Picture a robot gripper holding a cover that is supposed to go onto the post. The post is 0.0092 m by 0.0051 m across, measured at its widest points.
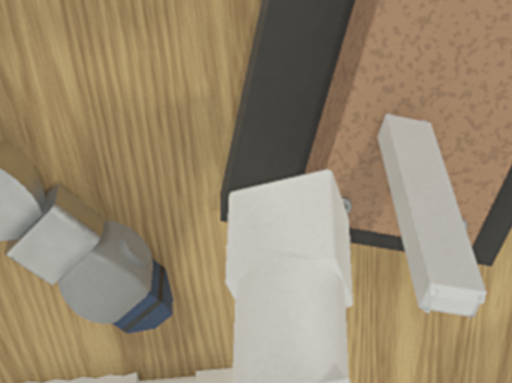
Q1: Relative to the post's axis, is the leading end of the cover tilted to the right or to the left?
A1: right

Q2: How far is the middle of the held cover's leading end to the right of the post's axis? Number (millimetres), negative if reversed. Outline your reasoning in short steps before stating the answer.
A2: Leading end at [289, 205], post at [453, 305]
Gap along the axis ≈ 2.4 mm
Pushed straight on, it lands at [288, 195]
Its miss has a component of 139.4 px to the left
Scale that way ≈ 6.98 px/mm
Offset = 139.4 / 6.98 = 20.0 mm
Final answer: -20.0

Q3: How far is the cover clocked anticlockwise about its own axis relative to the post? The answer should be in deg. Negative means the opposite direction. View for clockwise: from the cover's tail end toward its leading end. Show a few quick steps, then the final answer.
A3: Across its leading end, its midline runs from [240, 216] to [340, 194]
Matched to the post, that would run from [238, 196] to [339, 214]
So it's rolled about 31° anticlockwise
Final answer: +31

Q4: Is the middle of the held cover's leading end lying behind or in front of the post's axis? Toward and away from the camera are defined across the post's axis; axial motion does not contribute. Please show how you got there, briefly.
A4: Leading end at [289, 205], post at [453, 305]
Gap along the axis ≈ 2.4 mm
Pushed straight on, it lands at [288, 195]
Its miss has a component of 143.3 px toward the viewer
Scale that way ≈ 5.49 px/mm
Offset = 143.3 / 5.49 = 26.1 mm
Final answer: in front

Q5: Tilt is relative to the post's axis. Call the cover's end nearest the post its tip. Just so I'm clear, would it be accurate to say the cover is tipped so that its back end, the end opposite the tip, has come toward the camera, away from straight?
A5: No

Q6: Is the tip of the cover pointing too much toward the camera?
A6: Yes

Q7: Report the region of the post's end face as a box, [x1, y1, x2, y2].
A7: [422, 290, 486, 320]

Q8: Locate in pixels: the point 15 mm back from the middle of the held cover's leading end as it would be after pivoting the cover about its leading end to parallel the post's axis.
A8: [296, 276]

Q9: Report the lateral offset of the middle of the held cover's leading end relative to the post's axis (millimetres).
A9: 32.9
